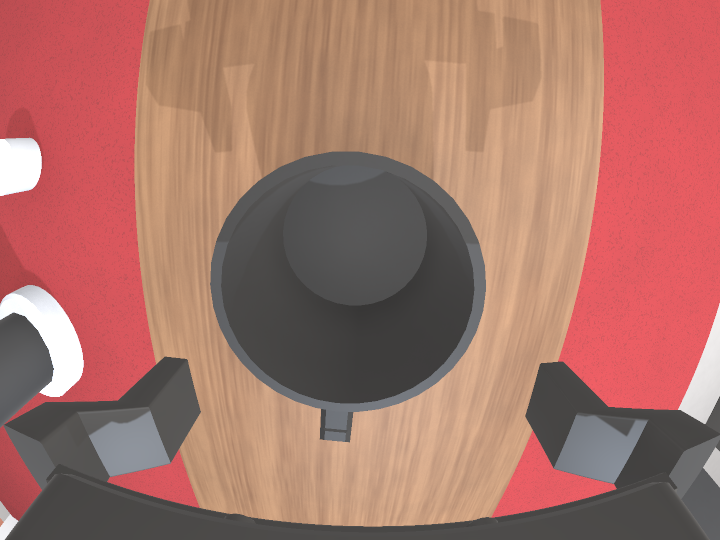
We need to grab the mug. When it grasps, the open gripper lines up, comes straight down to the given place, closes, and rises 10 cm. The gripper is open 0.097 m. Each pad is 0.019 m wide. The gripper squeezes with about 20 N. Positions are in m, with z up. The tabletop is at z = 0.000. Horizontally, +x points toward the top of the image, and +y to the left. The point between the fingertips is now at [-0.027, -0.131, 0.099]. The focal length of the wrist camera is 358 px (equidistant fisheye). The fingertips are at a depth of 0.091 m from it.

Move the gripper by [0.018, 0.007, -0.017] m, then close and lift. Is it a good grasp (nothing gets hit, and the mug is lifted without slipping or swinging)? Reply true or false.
true

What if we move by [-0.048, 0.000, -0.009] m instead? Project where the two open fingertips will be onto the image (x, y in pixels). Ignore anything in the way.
[233, 473] and [491, 477]

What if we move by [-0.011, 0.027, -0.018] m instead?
[156, 376] and [429, 392]

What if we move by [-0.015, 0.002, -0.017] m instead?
[217, 392] and [498, 397]
